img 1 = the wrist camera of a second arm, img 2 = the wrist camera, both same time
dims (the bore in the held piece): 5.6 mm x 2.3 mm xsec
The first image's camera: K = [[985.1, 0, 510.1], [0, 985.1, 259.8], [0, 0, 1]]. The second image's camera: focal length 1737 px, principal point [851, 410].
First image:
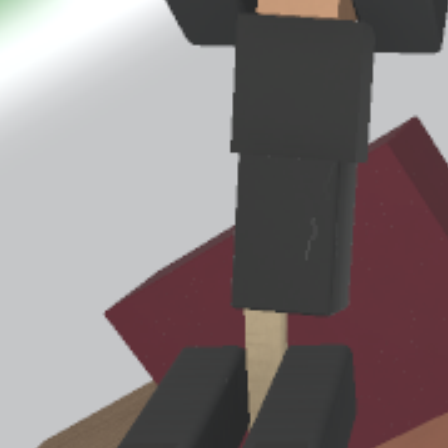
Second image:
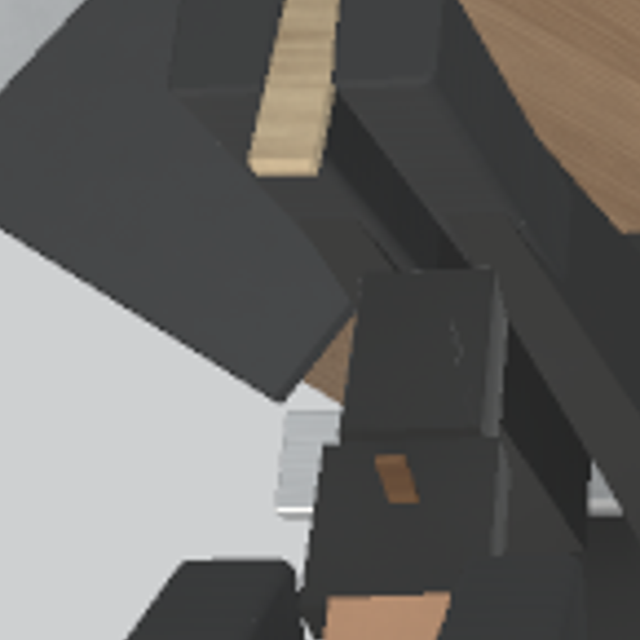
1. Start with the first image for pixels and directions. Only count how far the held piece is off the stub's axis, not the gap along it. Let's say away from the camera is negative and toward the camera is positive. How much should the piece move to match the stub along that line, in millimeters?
-18.5 mm
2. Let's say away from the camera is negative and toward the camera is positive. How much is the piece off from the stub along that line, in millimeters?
+18.5 mm
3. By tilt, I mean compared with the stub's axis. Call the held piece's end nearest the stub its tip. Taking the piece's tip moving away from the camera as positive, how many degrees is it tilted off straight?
-4°
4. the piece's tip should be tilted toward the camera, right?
no
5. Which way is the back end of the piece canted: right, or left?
It's canted right.
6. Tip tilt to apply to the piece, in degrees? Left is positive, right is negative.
-5°
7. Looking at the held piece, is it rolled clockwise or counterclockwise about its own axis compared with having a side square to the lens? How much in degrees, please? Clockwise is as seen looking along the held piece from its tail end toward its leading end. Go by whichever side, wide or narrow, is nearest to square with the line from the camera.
Clockwise, 18 degrees
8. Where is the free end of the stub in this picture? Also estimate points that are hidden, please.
[264, 283]
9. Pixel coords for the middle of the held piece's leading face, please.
[290, 308]
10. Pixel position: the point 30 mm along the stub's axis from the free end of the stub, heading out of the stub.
[256, 48]
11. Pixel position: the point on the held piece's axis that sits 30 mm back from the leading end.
[306, 40]
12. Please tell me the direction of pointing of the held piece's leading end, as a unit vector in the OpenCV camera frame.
[-0.08, 0.99, 0.09]
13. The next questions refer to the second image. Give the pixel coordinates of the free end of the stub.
[282, 171]
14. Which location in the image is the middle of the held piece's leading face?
[436, 297]
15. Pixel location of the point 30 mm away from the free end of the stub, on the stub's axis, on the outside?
[208, 507]
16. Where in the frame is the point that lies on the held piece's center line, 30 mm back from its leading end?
[402, 597]
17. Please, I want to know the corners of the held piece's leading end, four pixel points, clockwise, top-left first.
[360, 269], [494, 265], [508, 324], [379, 329]
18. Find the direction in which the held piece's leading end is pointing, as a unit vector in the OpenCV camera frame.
[-0.05, -0.81, 0.59]
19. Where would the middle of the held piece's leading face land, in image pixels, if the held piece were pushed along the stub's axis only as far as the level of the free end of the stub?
[437, 290]
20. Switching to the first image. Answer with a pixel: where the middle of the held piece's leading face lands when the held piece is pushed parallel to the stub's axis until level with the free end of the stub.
[291, 314]
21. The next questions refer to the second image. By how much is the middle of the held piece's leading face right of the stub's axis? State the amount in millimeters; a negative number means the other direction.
13.9
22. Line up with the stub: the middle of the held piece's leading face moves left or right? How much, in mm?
Left, 13.9 mm
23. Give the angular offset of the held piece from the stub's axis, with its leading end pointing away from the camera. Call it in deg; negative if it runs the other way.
6
